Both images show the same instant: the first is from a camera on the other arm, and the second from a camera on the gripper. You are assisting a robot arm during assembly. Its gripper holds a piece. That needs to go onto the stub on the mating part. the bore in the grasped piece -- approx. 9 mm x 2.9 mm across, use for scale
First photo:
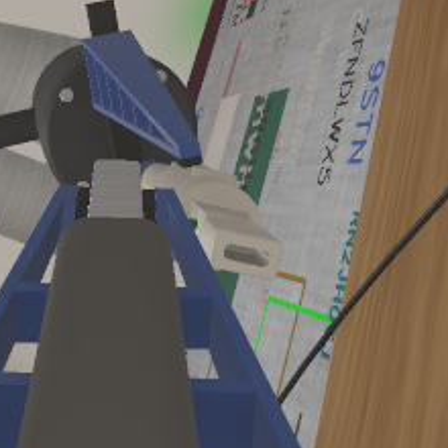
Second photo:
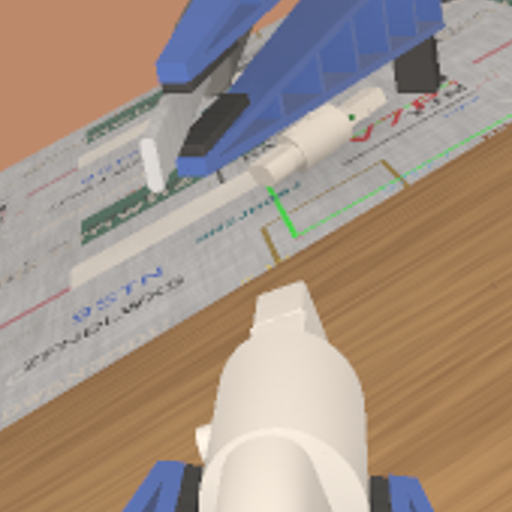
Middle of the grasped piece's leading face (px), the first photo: (247, 255)
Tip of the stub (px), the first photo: (117, 166)
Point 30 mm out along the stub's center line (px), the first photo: (118, 127)
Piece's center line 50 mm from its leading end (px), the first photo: (188, 198)
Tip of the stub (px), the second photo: (151, 165)
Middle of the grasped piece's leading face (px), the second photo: (296, 328)
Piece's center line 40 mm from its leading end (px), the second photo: (286, 477)
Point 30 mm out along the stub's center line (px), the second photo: (99, 277)
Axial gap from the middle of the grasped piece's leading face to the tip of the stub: 5.4 mm
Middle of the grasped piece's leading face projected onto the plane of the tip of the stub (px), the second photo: (300, 307)
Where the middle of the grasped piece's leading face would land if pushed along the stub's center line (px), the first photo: (251, 266)
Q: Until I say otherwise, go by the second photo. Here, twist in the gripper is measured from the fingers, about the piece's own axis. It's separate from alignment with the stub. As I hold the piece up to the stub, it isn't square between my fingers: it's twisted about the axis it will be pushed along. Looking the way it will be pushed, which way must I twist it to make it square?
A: Clockwise
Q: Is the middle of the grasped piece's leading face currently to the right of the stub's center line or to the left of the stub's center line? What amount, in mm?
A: Right, 26.2 mm
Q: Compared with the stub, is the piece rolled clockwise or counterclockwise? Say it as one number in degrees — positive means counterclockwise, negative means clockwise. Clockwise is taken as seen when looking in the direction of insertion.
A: +12
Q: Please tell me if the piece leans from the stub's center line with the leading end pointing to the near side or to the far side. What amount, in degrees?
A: Far side, 10°
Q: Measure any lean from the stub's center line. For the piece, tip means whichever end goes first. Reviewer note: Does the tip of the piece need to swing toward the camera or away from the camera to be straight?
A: The tip needs to swing 10° toward the camera.
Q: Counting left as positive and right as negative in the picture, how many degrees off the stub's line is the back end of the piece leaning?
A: -2°
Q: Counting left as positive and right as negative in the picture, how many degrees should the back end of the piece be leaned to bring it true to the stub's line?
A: 2°
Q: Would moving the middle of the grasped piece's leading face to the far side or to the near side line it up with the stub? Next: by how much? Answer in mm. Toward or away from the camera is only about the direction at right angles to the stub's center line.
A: Near side, 15.2 mm
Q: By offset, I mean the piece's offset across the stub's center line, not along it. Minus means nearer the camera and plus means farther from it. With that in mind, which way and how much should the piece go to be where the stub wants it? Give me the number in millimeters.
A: -15.2 mm
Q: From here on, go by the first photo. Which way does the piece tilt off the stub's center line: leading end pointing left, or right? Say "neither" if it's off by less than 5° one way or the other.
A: Right
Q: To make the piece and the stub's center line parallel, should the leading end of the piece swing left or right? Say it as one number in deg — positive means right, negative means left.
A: -10
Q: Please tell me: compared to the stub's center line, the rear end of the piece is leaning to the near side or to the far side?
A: Far side
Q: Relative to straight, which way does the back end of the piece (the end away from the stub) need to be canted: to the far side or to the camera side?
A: Camera side
